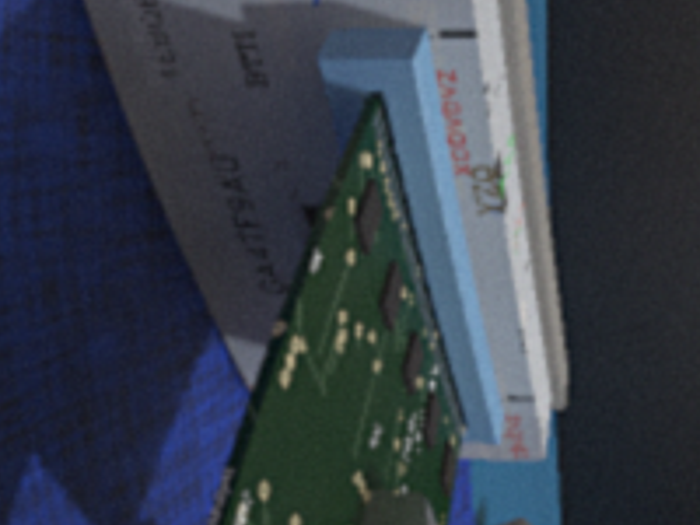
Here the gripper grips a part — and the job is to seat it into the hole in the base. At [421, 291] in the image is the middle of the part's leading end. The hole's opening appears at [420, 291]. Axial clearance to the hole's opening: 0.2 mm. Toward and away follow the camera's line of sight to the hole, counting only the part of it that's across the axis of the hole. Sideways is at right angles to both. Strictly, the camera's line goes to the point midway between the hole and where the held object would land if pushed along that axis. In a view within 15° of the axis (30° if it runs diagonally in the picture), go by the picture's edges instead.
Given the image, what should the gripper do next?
It's lined up and straight, so slide it straight in.

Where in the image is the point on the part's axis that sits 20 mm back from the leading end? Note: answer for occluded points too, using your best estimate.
[395, 398]

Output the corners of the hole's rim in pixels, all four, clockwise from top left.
[363, 96], [382, 96], [466, 426], [452, 425]

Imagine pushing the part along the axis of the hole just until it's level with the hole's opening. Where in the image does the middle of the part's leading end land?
[421, 291]

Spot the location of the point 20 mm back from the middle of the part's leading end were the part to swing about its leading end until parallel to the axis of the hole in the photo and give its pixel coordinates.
[395, 397]
